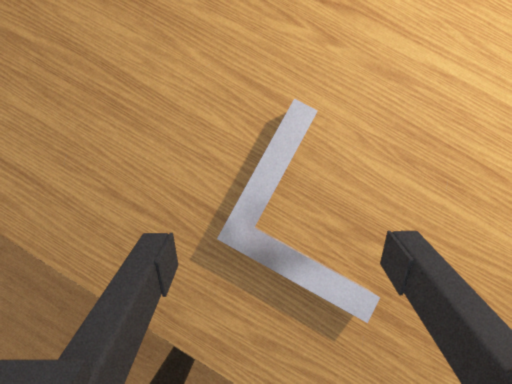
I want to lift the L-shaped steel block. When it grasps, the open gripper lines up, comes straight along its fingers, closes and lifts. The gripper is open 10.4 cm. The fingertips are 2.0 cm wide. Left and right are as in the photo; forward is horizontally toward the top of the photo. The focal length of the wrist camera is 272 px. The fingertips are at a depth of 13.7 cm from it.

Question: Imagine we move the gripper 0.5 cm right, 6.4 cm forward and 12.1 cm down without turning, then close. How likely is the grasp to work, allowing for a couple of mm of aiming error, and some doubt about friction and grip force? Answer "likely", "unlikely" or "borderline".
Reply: unlikely
